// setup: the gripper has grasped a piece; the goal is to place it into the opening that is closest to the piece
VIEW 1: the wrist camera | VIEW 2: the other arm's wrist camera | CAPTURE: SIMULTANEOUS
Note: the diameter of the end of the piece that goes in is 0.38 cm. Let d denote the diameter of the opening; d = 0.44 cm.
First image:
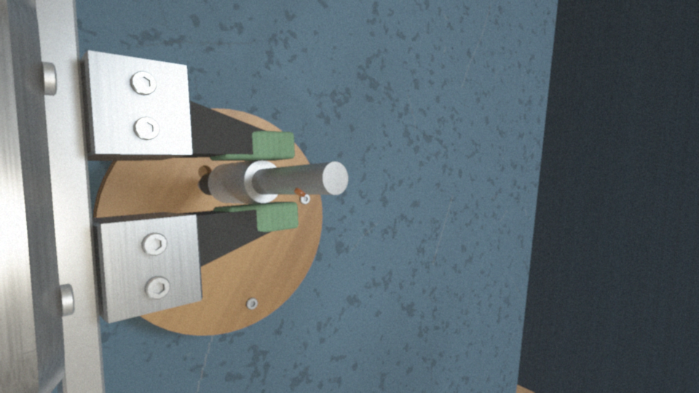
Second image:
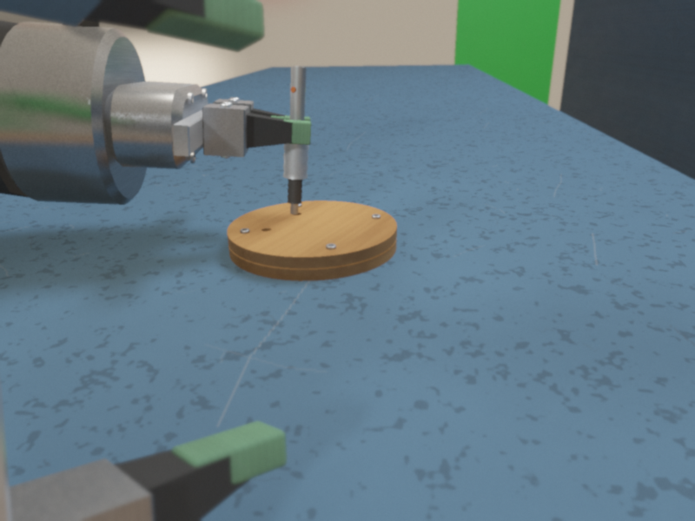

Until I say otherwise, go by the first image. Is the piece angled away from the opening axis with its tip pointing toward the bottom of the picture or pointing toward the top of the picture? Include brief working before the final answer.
Tip at x=203, y=184
50 mm back along its center line: x=289, y=180
If it were straight, that would be at x=273, y=190
The difference has a component of 10.6 px toward the top of the picture
At about 4.41 px/mm, that's 10.6 / 4.41 = 2.4 mm
Its tail end leans asin(2.4 / 50) = 3° that way, so its tip points toward the bottom of the picture
Answer: down
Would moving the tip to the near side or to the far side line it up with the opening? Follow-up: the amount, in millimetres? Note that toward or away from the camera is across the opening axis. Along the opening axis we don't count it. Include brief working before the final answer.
The first image: tip at x=203, y=184, opening at x=205, y=172
The second image: tip at x=294, y=213, opening at x=297, y=213
Let g be the gap along the axis, d the offset away from the first image's camera, and s the offset downward in the first image
s ≈ 4.1 mm
In the first image it looks -0.7 mm out along the axis: 0.3 g + 0.95 d - 0.05 s = -0.7
In the second image it looks 0.2 mm out along the axis: 0.95 g - 0.03 d - 0.3 s = 0.2
Solving: g = 1.5 mm, d = -1.0 mm
Answer: far side, 1.0 mm
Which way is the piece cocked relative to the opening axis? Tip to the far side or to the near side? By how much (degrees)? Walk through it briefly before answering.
Tip at x=203, y=184
50 mm back along its center line: x=289, y=180
If it were straight, that would be at x=273, y=190
The difference has a component of 16.1 px to the far side
At about 3.95 px/mm, that's 16.1 / 3.95 = 4.1 mm
Its tail end leans asin(4.1 / 50) = 5° that way, so its tip points to the near side
Answer: near side, 5°
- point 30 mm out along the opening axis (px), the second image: x=293, y=152
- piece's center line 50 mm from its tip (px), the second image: x=297, y=105
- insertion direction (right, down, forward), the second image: [0.02, 0.92, 0.39]
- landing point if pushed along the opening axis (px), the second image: x=294, y=216
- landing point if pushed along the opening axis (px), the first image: x=201, y=184
